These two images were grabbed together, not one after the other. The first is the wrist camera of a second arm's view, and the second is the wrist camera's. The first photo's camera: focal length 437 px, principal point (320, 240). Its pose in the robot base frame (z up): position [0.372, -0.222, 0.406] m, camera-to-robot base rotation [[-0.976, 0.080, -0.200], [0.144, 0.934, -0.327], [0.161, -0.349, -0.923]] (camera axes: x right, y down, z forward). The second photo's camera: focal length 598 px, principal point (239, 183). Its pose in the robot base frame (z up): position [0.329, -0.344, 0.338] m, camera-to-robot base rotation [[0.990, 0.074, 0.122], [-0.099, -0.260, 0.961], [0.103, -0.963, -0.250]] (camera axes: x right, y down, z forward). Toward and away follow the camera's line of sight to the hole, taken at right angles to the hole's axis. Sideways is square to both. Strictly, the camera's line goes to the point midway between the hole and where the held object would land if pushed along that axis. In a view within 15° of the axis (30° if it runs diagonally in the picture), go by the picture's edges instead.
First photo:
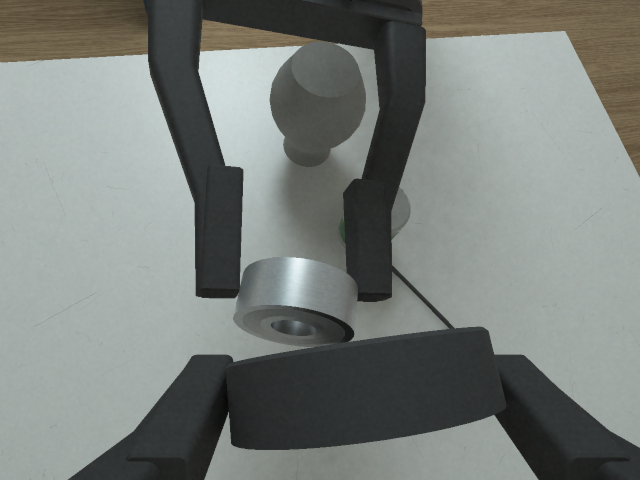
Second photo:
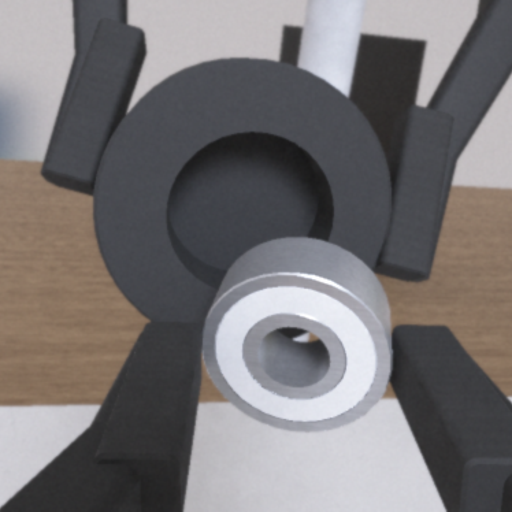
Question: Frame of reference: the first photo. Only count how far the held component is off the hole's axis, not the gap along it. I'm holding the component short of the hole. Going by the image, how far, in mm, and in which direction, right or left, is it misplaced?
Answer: 13.6 mm, left
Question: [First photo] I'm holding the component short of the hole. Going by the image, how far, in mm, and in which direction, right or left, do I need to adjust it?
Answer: 13.6 mm, right
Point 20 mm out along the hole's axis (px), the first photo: (337, 266)
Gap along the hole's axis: 7.8 mm
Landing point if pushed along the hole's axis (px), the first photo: (297, 357)
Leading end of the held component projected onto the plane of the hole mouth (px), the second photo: (294, 298)
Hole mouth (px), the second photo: (251, 215)
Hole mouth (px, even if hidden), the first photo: (350, 347)
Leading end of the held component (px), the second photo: (301, 314)
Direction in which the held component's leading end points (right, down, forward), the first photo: [-0.12, 0.86, -0.50]
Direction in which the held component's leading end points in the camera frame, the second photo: [0.20, -0.36, 0.91]
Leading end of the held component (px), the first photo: (293, 328)
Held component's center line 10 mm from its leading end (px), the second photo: (295, 345)
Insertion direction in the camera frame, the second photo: [-0.10, -0.21, 0.97]
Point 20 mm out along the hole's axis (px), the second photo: (265, 247)
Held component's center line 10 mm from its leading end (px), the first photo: (298, 294)
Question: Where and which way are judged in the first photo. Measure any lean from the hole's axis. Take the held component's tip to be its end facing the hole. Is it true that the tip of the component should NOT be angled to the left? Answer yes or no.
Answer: yes
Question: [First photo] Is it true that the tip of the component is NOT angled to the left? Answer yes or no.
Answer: no
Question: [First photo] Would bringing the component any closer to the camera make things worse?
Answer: No
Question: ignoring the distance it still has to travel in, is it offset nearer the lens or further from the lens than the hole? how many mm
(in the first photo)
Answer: further from the lens, 14.8 mm
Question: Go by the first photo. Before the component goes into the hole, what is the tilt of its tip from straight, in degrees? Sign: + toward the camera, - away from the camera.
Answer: +14°
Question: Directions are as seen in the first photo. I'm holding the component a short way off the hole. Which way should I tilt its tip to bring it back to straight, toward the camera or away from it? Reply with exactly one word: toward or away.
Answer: away
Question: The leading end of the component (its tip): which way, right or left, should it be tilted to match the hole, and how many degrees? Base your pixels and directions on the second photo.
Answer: Left, 20°
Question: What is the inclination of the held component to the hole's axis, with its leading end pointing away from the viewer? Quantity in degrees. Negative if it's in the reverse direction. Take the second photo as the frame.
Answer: -1
